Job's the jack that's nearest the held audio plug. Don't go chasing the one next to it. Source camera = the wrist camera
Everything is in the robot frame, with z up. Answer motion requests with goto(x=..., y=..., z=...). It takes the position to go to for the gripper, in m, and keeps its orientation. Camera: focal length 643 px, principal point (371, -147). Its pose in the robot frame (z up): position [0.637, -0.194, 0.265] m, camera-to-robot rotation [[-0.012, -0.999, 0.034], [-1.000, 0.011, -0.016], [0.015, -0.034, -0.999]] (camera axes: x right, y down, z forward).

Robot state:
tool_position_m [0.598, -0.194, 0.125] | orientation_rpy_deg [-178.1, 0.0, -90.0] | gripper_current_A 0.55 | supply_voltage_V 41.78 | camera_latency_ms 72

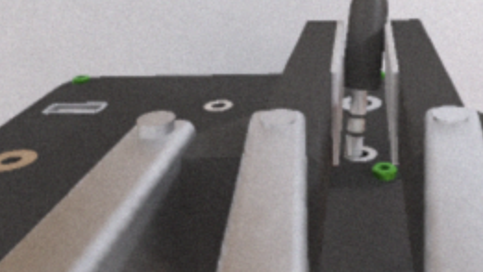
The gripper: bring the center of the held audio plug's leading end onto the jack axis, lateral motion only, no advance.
goto(x=0.598, y=-0.196, z=0.123)

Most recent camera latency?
72 ms
